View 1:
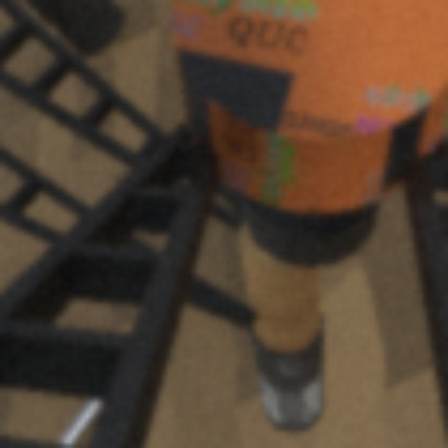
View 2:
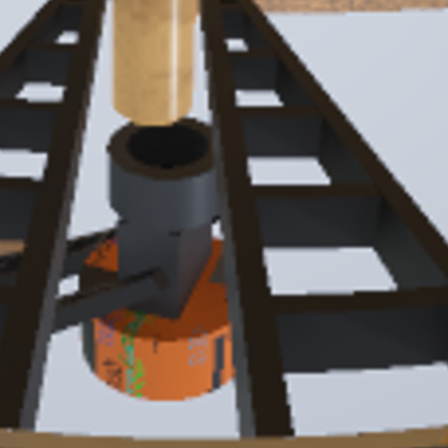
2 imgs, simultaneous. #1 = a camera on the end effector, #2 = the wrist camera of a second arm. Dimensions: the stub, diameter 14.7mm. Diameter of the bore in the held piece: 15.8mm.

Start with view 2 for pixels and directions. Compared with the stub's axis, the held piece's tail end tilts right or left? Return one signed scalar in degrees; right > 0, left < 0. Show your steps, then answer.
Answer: Leading end at (167, 145)
50 mm back along its center line: (166, 325)
If it were straight, that would be at (162, 328)
The difference has a component of 3.2 px right
At about 4.59 px/mm, that's 3.2 / 4.59 = 0.7 mm
Its tail end leans asin(0.7 / 50) = 1° that way, so its leading end points left
Final answer: 1

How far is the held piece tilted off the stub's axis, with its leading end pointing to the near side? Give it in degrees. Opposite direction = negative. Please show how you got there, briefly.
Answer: Leading end at (167, 145)
50 mm back along its center line: (166, 325)
If it were straight, that would be at (162, 328)
The difference has a component of 3.4 px to the far side
At about 2.98 px/mm, that's 3.4 / 2.98 = 1.1 mm
Its tail end leans asin(1.1 / 50) = 1° that way, so its leading end points to the near side
Final answer: 1

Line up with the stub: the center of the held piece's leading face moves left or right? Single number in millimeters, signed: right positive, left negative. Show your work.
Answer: Leading end at (167, 145), stub at (152, 111)
Gap along the axis ≈ 10.4 mm
Pushed straight on, it lands at (168, 99)
Its miss has a component of 15.6 px right
Scale that way ≈ 5.39 px/mm
Offset = 15.6 / 5.39 = 2.9 mm
Final answer: -2.9

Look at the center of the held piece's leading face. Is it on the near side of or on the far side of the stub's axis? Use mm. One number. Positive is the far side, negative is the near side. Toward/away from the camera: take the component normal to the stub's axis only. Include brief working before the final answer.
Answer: View 2: leading end at (167, 145), stub at (152, 111)
View 1: leading end at (310, 206), stub at (280, 231)
Let g be the gap along the axis, d the offset away from view 2's camera, and s the offset to the right in view 2
s ≈ 2.9 mm
In view 2 it looks 6.6 mm out along the axis: 0.86 g - 0.5 d = 6.6
In view 1 it looks 5.5 mm across the axis (right is positive): 0.79 d + 0.61 s = 5.5
Solving: g = 10.4 mm, d = 4.7 mm
Final answer: 4.7
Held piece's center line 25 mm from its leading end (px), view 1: (314, 133)
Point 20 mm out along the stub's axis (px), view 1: (276, 180)
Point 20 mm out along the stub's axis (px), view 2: (151, 198)
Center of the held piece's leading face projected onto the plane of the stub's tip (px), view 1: (310, 231)
